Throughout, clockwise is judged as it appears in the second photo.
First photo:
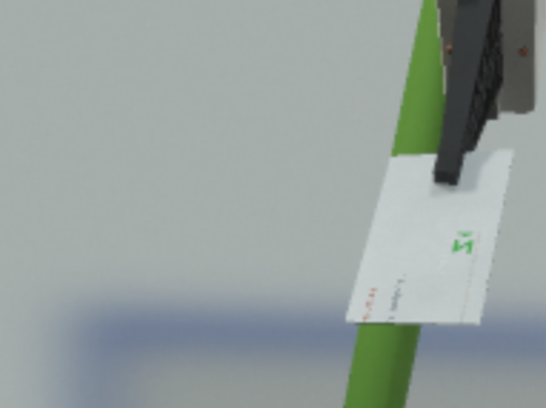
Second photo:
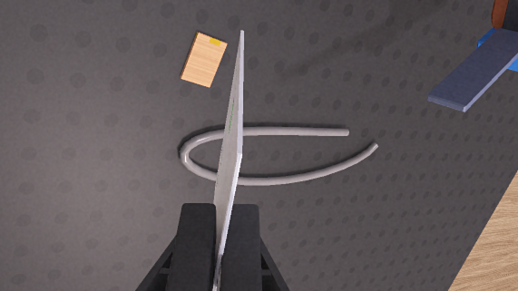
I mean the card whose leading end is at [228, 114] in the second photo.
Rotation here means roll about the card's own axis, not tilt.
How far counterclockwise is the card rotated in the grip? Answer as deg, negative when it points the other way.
-9
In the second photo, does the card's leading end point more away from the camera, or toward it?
away
